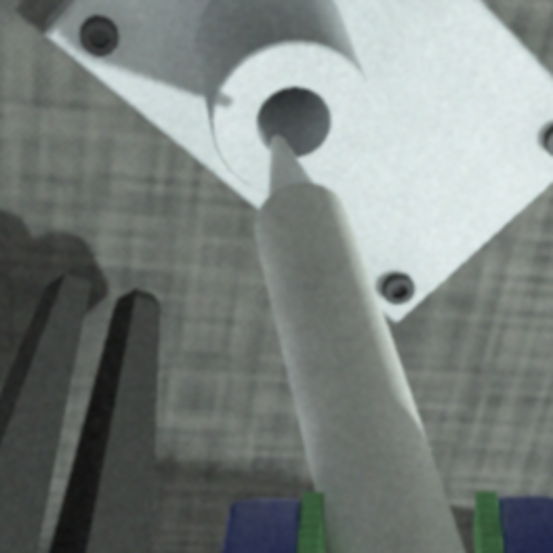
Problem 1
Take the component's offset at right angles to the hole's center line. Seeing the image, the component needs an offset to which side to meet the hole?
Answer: The right
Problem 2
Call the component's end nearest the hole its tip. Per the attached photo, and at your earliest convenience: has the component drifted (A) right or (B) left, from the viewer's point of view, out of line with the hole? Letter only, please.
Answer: B
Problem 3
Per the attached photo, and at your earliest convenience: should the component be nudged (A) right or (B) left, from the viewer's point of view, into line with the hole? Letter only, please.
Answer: A
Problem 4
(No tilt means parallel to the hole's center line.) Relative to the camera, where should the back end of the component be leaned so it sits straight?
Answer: Away from the camera
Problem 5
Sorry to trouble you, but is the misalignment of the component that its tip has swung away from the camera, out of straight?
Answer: Yes
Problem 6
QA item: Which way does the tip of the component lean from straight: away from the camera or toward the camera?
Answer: The tip leans 2° away from the camera.
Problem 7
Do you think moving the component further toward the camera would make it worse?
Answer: Yes
